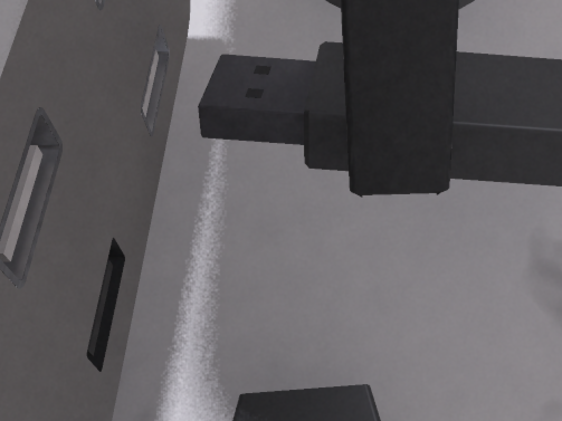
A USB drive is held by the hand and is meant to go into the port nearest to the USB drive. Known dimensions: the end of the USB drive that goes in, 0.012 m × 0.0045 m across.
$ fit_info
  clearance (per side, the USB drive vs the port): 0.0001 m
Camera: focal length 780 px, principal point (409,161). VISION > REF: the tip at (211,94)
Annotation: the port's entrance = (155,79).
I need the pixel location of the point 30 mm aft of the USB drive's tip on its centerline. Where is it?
(463,112)
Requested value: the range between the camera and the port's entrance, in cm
9.7 cm
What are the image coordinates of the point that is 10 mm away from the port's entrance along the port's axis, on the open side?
(241,81)
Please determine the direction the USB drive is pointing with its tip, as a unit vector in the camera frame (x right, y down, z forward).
[-1.00, -0.07, -0.03]
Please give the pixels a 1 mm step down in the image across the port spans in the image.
8.5
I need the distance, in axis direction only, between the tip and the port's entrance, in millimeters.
6.5 mm
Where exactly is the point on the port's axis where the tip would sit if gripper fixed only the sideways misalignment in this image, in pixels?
(211,80)
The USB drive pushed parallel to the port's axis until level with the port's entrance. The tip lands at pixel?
(155,93)
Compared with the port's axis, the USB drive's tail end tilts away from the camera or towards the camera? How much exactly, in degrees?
Towards, 1°
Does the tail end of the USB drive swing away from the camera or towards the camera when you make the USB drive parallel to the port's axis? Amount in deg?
Away, 1°
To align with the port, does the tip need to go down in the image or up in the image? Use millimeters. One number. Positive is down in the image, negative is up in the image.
-1.6
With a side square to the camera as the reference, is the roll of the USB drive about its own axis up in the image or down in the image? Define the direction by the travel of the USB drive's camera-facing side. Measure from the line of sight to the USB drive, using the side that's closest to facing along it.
Down
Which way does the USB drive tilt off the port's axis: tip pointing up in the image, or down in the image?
Up
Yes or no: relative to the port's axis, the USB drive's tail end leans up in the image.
No
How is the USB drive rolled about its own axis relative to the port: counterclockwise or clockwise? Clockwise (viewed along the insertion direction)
Clockwise
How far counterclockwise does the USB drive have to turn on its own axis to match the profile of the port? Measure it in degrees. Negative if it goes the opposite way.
+20
